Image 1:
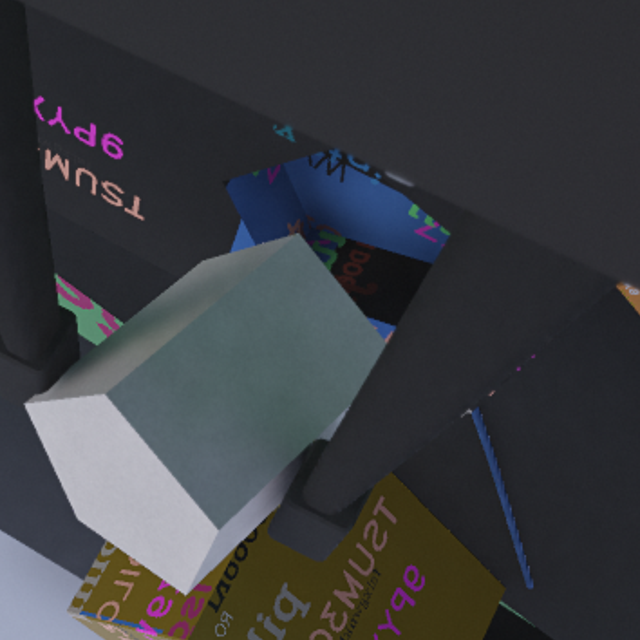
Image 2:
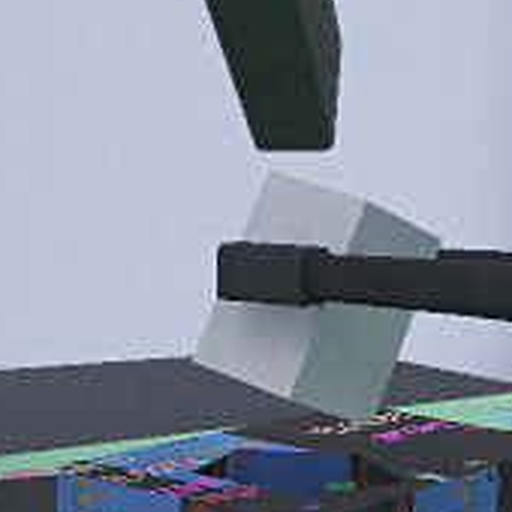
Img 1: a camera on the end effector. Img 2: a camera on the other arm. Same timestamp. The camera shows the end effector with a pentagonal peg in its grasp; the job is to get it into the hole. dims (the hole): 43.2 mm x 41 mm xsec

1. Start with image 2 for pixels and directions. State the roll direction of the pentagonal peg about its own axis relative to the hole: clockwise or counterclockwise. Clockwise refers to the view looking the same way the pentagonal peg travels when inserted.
Counterclockwise
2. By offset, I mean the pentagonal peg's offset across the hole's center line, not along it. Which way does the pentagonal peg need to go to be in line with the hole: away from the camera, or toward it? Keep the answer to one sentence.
It needs to go toward the camera.
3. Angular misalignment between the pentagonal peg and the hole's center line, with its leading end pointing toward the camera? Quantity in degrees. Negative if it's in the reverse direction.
8
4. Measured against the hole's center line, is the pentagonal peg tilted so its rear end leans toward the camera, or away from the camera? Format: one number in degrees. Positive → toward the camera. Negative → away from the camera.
-8
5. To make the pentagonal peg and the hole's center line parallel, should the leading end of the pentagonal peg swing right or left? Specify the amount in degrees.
Right, 17 degrees
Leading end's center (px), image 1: (294, 337)
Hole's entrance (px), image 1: (344, 245)
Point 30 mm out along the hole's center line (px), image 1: (262, 393)
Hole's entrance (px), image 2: (298, 469)
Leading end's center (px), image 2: (279, 392)
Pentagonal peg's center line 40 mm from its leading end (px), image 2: (349, 216)
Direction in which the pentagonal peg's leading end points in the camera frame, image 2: [-0.35, 0.93, -0.12]
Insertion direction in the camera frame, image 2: [-0.08, 1.00, 0.05]
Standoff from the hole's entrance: 15.5 mm
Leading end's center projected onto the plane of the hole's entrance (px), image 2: (274, 464)
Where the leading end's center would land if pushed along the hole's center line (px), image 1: (334, 264)
